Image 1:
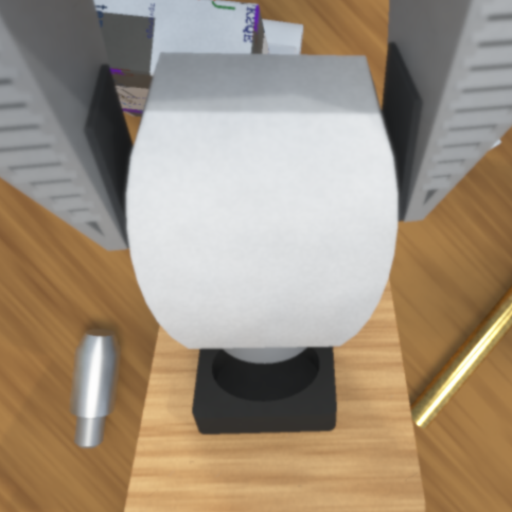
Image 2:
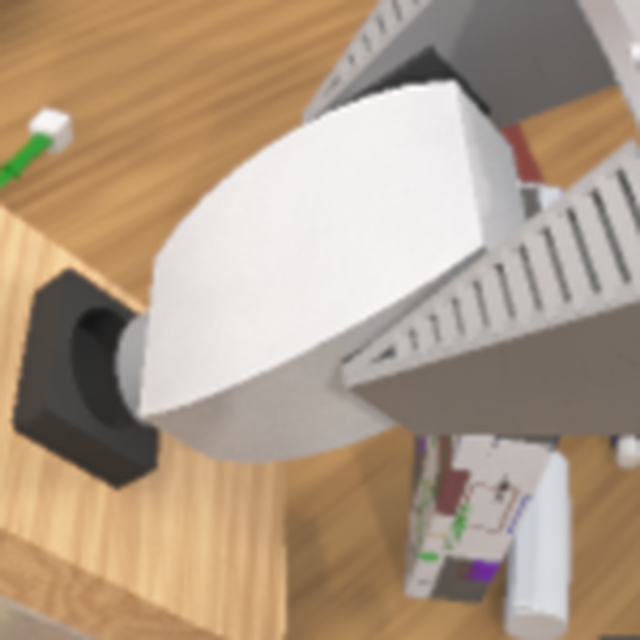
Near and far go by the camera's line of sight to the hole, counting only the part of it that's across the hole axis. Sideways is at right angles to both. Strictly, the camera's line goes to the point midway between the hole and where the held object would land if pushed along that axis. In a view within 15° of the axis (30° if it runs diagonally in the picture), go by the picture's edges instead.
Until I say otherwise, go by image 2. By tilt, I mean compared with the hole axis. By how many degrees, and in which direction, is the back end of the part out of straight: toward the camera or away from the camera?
3°, toward the camera
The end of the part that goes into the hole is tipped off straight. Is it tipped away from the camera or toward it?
away
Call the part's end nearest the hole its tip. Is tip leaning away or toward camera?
away
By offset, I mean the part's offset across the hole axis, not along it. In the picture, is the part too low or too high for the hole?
It's too low in the picture.
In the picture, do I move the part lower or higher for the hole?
Move it higher in the picture.
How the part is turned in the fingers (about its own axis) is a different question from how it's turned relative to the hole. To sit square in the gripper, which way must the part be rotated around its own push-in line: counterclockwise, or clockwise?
It must be rotated counterclockwise, by 4 degrees.
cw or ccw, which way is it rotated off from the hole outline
ccw
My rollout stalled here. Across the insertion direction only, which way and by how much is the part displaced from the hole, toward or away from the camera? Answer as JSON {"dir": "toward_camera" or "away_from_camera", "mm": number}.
{"dir": "away_from_camera", "mm": 3.8}
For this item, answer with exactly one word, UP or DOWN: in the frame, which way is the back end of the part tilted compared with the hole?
DOWN
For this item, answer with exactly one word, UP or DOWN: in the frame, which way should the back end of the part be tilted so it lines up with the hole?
UP
